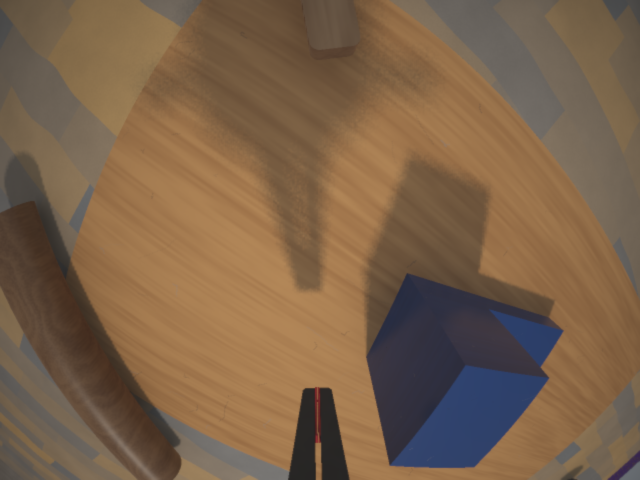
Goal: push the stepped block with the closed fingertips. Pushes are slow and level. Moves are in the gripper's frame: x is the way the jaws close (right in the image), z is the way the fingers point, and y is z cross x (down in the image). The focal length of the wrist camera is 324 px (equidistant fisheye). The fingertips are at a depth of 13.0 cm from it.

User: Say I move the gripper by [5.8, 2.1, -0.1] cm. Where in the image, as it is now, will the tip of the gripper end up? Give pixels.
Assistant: [436, 412]

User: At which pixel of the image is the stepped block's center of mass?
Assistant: [461, 363]

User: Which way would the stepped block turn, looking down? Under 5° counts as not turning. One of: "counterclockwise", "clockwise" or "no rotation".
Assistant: counterclockwise

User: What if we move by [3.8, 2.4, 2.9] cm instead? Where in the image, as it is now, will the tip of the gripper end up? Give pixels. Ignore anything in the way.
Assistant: [386, 380]

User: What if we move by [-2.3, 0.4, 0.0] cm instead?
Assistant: [266, 396]

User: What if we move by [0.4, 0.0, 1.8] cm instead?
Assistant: [324, 364]

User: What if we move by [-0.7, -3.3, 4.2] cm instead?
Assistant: [302, 282]

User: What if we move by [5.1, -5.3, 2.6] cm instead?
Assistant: [430, 254]

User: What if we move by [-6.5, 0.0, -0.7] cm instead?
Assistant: [171, 393]
